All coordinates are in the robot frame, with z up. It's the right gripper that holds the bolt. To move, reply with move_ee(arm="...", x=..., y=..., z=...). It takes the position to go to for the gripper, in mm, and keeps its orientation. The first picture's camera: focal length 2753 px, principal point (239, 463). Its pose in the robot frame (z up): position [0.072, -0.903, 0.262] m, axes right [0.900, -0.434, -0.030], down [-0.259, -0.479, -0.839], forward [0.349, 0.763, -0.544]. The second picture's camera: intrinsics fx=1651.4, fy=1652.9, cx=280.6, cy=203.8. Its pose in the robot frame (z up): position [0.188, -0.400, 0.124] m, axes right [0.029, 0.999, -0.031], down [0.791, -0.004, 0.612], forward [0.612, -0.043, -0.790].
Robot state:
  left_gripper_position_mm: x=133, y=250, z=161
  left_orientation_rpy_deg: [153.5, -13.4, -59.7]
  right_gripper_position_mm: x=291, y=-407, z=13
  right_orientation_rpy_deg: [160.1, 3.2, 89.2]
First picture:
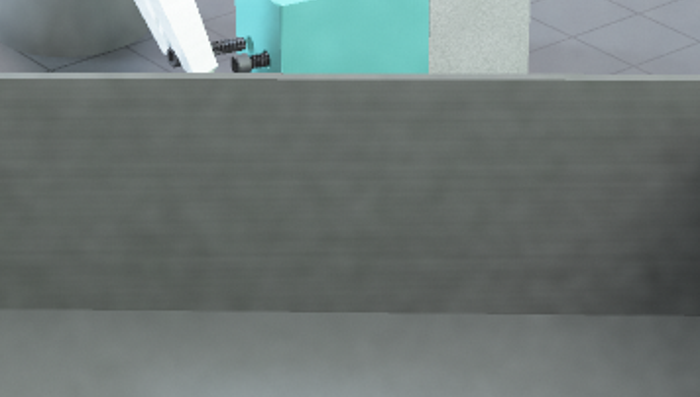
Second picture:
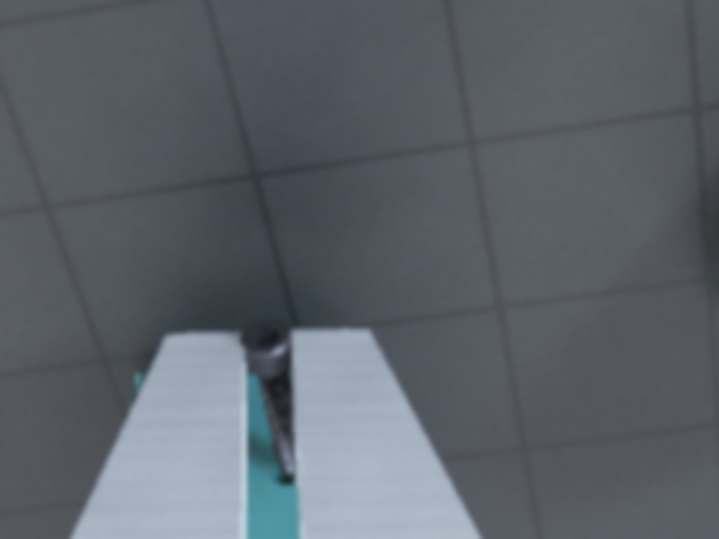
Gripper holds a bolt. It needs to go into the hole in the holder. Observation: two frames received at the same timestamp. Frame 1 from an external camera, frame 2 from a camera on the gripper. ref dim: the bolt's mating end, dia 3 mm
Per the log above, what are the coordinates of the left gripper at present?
x=133, y=250, z=161

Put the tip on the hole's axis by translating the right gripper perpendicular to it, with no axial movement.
move_ee(arm="right", x=291, y=-408, z=13)
